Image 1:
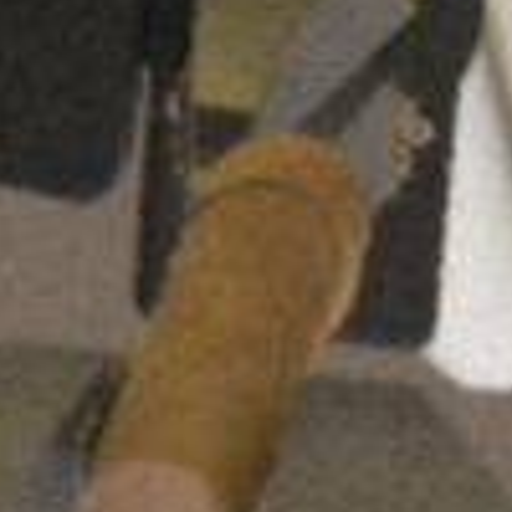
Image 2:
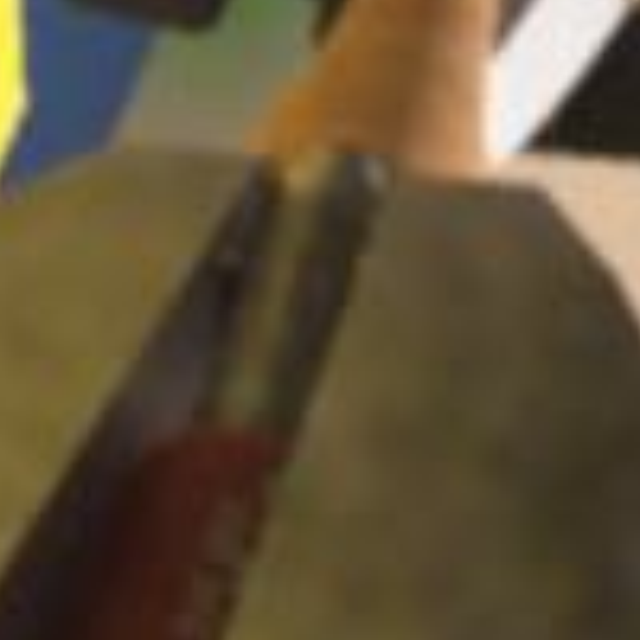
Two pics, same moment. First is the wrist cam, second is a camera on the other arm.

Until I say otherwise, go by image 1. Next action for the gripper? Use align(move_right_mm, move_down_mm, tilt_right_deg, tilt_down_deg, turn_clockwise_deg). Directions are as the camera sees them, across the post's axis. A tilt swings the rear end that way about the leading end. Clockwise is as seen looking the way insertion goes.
align(-8.0, -0.5, 1, -1, 0)
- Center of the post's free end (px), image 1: (209, 202)
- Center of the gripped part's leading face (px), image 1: (285, 212)
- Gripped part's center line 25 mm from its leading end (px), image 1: (257, 283)
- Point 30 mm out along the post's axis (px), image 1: (167, 281)
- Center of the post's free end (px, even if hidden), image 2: (339, 183)
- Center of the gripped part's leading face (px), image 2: (332, 291)
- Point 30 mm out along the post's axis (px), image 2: (388, 39)
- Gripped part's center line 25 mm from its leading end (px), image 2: (379, 151)
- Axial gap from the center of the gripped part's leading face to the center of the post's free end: 2.0 mm
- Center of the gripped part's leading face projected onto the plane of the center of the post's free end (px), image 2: (328, 303)
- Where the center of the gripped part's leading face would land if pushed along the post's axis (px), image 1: (287, 208)

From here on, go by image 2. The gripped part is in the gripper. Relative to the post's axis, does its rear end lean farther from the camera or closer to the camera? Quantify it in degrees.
1° closer
